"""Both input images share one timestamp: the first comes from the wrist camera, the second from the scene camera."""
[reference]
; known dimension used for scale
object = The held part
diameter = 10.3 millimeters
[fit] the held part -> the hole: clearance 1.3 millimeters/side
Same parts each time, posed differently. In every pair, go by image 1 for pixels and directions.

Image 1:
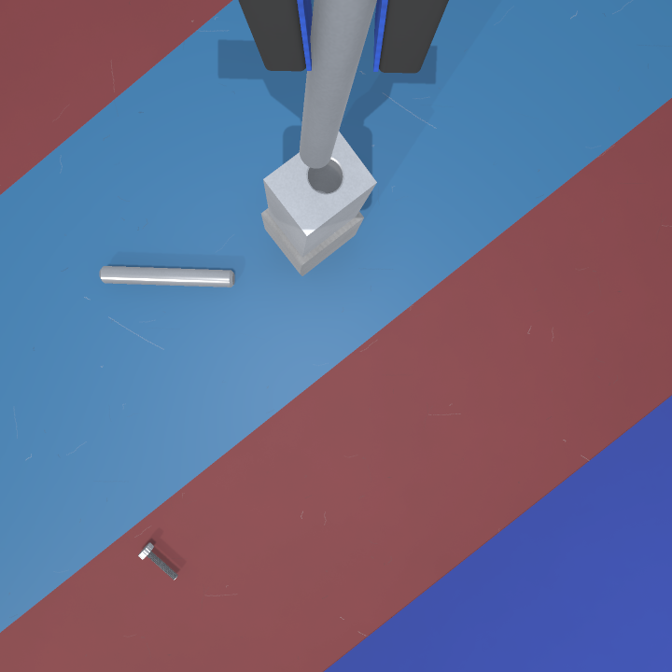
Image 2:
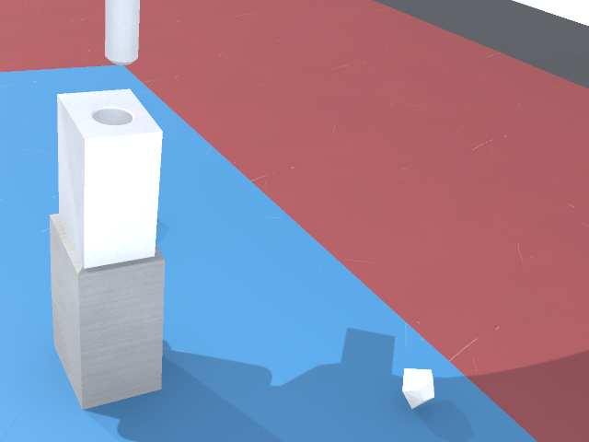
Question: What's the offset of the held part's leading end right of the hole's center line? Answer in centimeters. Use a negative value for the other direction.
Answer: -0.5
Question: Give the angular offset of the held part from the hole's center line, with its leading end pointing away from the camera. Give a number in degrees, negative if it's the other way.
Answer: 0
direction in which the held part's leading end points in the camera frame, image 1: [-0.12, -0.03, 0.99]

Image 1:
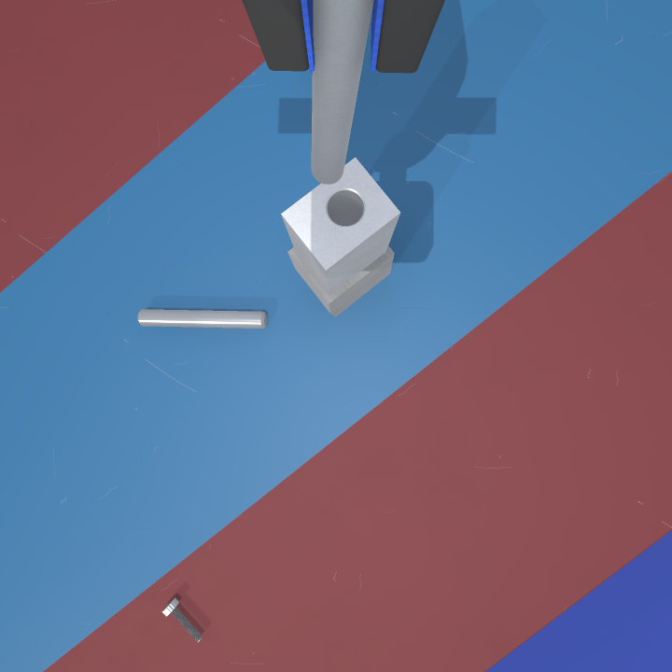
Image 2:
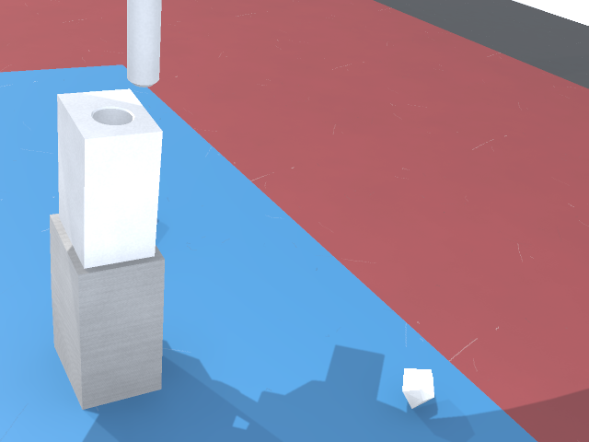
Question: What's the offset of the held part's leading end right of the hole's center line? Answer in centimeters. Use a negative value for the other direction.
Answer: -0.6
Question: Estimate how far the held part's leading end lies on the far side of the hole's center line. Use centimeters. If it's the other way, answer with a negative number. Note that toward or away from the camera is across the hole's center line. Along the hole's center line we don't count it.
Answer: 0.8
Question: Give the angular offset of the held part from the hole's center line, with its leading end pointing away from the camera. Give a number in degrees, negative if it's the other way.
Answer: 0
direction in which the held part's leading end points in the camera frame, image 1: [-0.06, 0.07, 1.00]

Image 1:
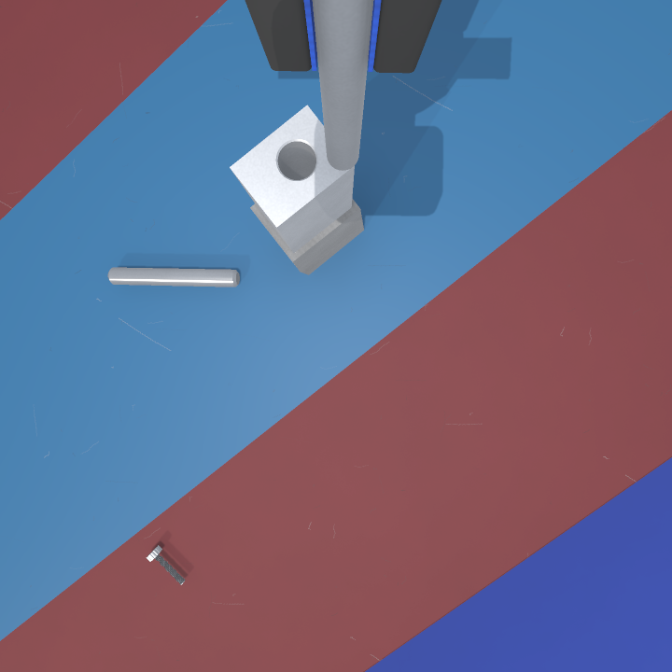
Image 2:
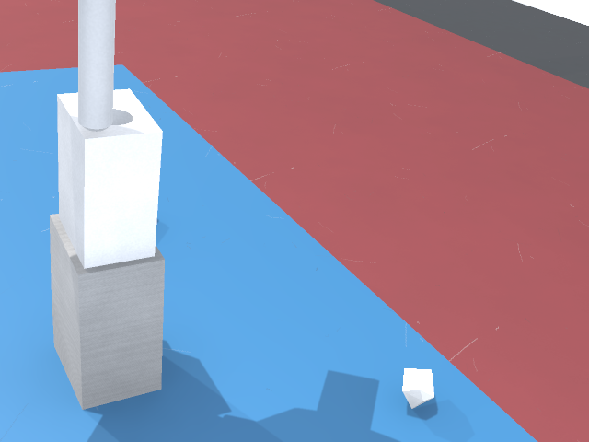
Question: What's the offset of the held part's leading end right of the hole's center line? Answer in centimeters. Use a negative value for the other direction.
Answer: 1.5
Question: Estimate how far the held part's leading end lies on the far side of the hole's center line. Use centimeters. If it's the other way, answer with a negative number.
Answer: -0.2
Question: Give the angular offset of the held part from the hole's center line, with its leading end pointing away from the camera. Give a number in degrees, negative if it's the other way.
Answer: 0
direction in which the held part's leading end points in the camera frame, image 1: [0.02, -0.02, 1.00]
